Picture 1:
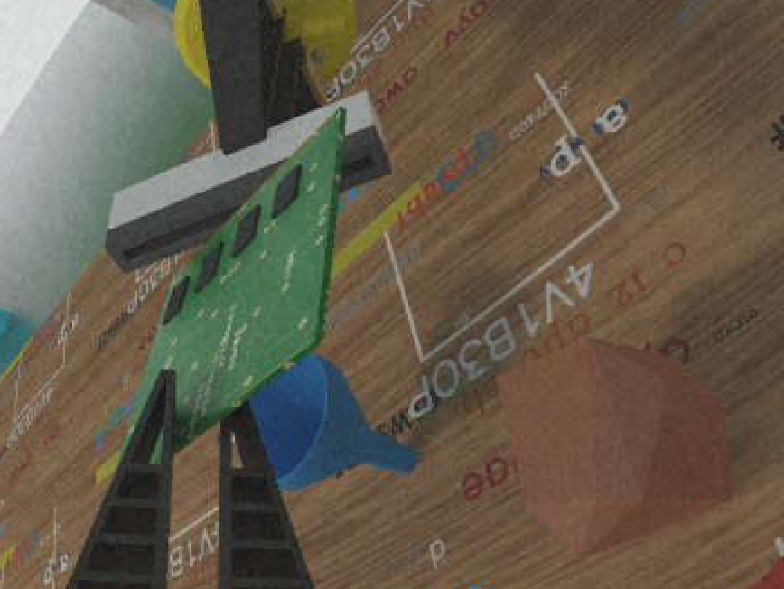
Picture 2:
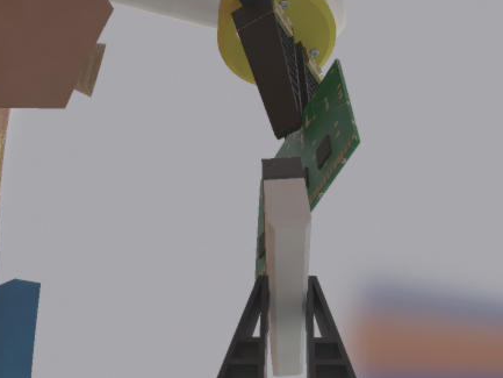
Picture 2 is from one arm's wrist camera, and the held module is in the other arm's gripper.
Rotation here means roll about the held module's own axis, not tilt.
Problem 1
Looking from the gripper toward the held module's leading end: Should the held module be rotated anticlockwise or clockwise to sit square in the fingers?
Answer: anticlockwise
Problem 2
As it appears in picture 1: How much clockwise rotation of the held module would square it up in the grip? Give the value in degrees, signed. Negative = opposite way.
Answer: -31.8
